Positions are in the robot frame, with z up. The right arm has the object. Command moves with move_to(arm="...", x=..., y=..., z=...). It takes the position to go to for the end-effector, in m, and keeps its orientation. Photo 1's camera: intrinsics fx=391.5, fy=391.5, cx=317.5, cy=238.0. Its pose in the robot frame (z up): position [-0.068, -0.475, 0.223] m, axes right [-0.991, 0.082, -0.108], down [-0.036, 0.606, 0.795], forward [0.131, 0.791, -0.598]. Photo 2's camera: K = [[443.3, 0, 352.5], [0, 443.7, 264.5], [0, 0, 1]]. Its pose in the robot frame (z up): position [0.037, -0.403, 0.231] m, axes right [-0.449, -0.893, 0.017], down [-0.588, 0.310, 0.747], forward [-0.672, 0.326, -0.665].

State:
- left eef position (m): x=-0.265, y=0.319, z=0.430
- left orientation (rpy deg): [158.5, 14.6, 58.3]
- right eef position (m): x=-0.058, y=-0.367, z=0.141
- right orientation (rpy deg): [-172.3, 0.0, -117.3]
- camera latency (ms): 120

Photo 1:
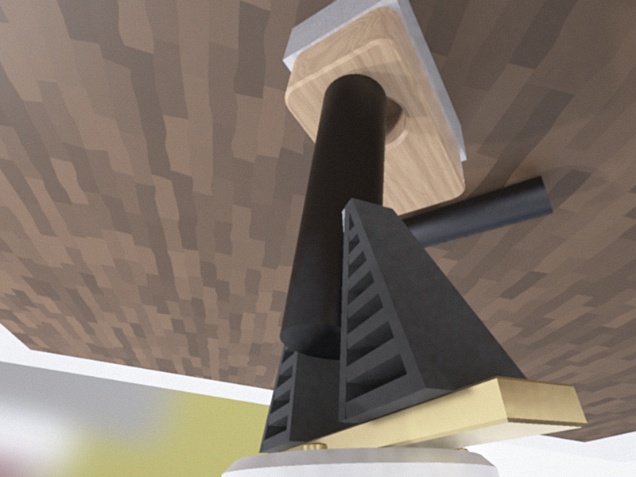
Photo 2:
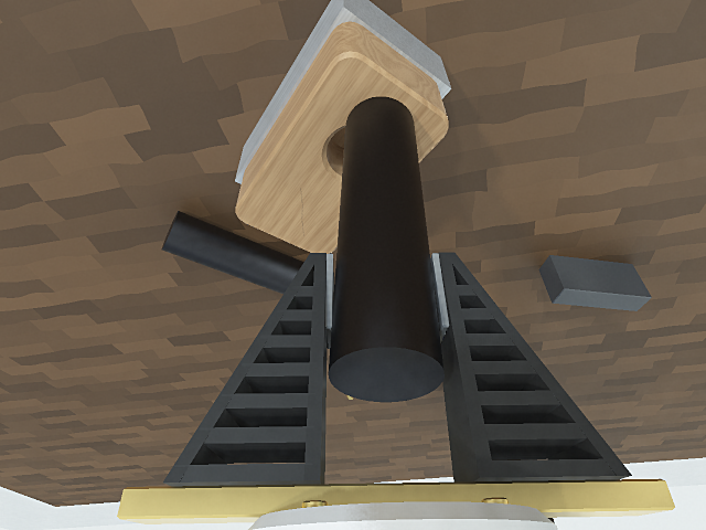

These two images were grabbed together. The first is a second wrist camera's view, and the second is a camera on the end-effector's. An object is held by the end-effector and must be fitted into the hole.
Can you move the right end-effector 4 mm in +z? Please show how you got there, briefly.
Now at x=-0.058, y=-0.367, z=0.141
Move by x=0.000, y=0.000, z=0.004
x: -0.058 + 0.000 = -0.058
y: -0.367 + 0.000 = -0.367
z: 0.141 + 0.004 = 0.145
Answer: move_to(arm="right", x=-0.058, y=-0.367, z=0.145)
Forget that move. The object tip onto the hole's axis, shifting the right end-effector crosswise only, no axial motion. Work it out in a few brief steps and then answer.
Now at x=-0.058, y=-0.367, z=0.141
Move by x=-0.010, y=0.014, z=0.000
x: -0.058 - 0.010 = -0.068
y: -0.367 + 0.014 = -0.353
z: 0.141 + 0.000 = 0.141
Answer: move_to(arm="right", x=-0.068, y=-0.353, z=0.141)
